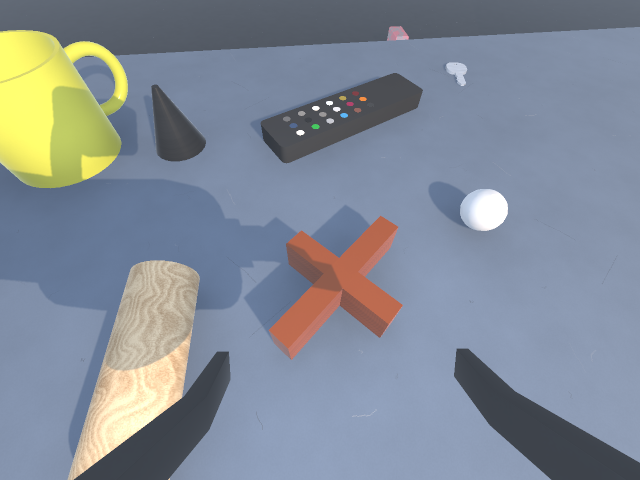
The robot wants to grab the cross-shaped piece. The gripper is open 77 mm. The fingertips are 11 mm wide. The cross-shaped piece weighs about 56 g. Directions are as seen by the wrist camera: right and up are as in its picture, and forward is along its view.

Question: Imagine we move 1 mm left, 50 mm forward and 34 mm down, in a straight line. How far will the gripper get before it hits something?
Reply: All the way
